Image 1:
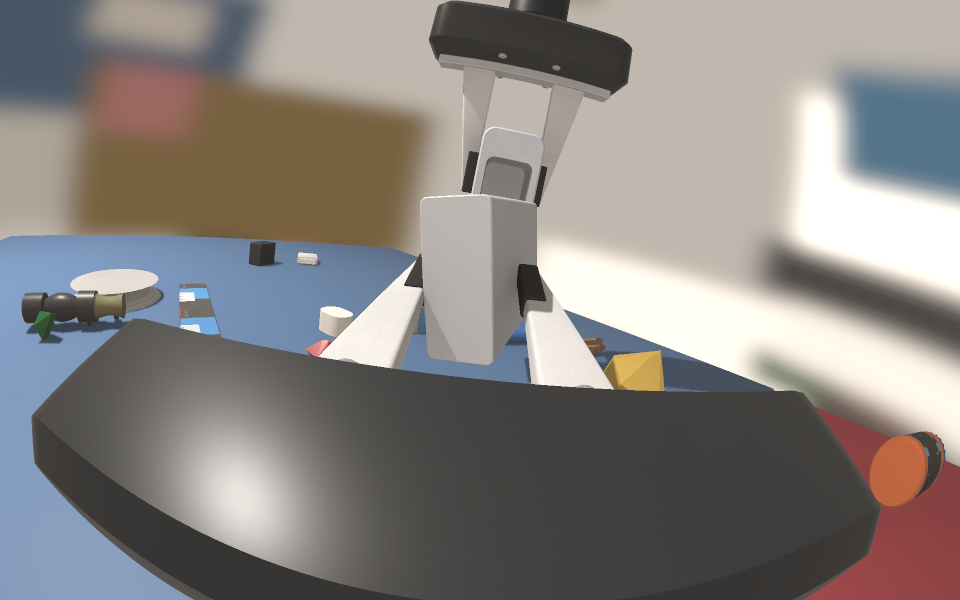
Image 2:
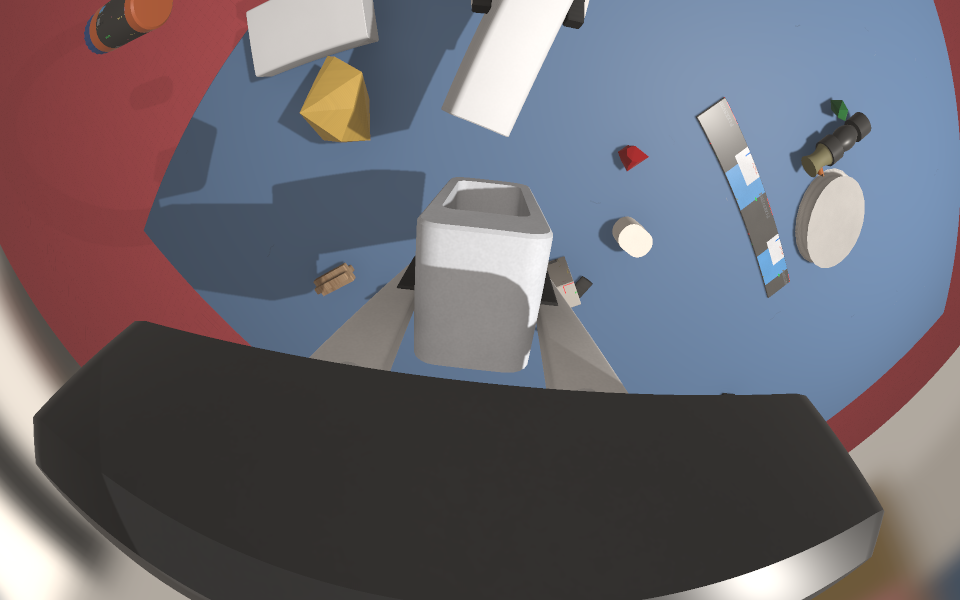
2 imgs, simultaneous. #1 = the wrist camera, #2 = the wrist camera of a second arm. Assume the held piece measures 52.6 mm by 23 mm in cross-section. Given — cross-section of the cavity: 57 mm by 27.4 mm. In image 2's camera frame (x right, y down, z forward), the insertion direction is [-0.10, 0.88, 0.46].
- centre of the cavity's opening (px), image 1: [501, 206]
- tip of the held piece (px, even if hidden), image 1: [515, 252]
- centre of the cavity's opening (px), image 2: [488, 194]
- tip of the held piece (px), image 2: [469, 121]
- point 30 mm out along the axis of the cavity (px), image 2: [497, 114]
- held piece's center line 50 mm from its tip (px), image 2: [517, 17]
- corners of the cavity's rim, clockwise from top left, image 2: [459, 180], [520, 186], [532, 218], [440, 207]
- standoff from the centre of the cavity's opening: 27 mm
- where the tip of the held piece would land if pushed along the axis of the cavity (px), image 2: [463, 183]
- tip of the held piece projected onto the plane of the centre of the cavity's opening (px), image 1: [511, 245]
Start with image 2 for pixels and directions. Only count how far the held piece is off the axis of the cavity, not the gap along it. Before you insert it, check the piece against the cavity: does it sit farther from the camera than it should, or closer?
Farther
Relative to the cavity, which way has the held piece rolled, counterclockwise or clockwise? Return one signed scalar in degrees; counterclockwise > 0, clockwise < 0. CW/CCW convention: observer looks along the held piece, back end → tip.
13
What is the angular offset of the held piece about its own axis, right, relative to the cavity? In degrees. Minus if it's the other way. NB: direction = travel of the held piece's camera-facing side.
13
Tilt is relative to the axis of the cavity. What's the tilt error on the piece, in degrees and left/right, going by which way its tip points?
17° left
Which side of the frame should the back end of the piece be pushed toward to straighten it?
Left
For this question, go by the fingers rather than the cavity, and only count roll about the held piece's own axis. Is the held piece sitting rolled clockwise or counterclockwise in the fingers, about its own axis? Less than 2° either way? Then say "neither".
counterclockwise
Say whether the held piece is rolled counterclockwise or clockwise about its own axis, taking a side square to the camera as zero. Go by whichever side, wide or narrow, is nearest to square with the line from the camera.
counterclockwise
